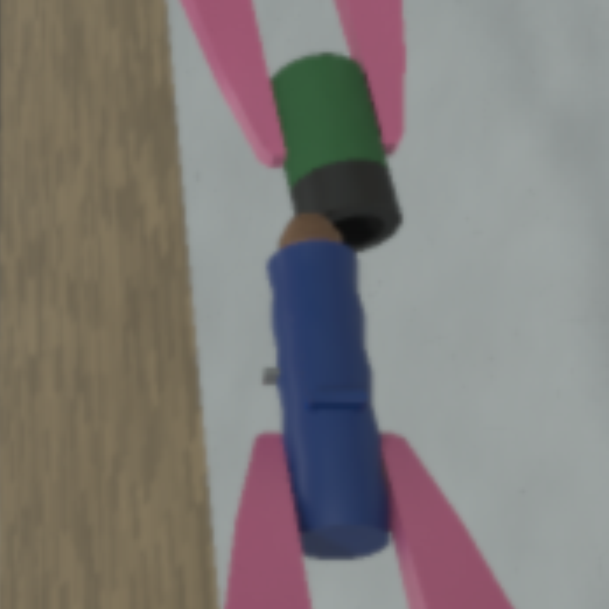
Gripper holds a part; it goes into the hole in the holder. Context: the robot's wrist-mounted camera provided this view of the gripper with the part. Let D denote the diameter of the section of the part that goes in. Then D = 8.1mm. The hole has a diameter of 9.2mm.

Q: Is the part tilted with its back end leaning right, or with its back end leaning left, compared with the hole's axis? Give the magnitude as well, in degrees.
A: left, 6 degrees

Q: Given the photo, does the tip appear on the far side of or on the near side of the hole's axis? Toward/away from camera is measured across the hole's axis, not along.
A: near side

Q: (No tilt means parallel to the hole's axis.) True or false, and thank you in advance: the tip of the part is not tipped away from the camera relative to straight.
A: False

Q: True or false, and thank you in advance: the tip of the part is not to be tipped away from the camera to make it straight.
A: True
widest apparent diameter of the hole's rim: 67 px
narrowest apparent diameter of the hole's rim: 30 px
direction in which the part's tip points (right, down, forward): [0.00, -0.81, 0.59]
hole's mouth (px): (351, 231)
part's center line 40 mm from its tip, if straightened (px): (377, 523)
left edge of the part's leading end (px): (287, 227)
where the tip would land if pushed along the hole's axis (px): (304, 208)
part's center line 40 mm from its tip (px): (338, 515)
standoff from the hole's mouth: 2.5 mm
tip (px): (307, 224)
